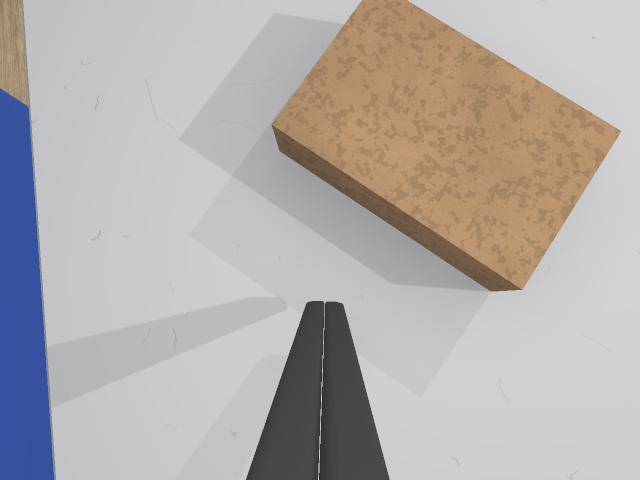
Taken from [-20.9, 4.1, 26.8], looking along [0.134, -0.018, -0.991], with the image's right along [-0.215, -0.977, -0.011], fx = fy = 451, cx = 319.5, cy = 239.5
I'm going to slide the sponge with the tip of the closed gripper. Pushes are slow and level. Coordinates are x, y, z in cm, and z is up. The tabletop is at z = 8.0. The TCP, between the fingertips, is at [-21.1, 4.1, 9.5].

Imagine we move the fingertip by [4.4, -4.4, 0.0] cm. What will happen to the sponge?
It slides along with almost no turn.

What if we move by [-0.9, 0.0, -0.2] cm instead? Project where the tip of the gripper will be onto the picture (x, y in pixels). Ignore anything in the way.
[329, 327]

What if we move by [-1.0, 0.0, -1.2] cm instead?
[330, 331]
